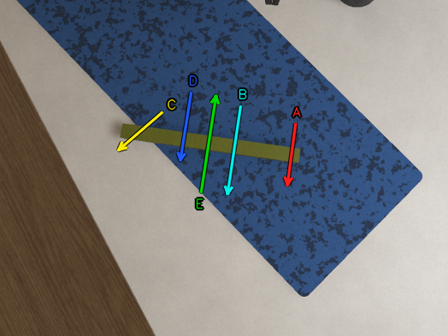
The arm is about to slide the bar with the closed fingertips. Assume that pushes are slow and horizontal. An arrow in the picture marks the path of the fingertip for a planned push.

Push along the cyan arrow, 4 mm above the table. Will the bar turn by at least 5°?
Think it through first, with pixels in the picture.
The push goes from (240, 106) to (227, 193).
In the picture, it goes mostly down.
The center of mass is at (210, 143).
The push's line passes right of the center of mass.
Pushing down, right of the center of mass, turns it clockwise.
Answer: Yes
